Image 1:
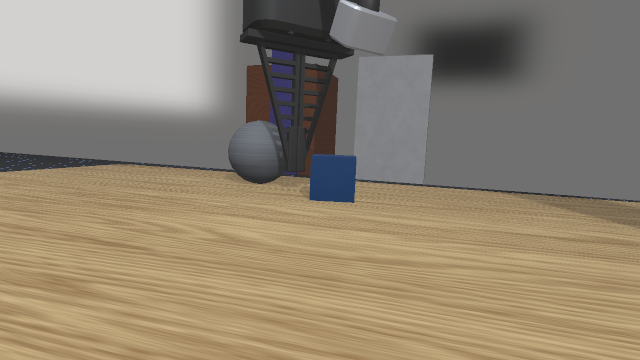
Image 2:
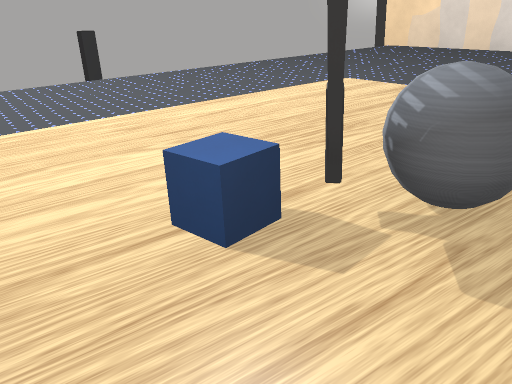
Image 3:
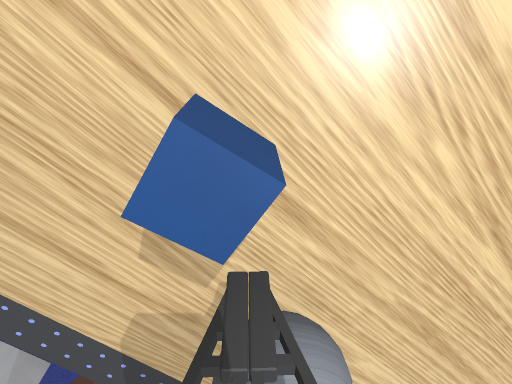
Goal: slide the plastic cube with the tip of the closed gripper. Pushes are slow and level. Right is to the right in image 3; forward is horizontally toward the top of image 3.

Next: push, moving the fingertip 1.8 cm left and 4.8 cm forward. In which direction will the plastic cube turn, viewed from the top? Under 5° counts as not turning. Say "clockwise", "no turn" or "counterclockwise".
clockwise
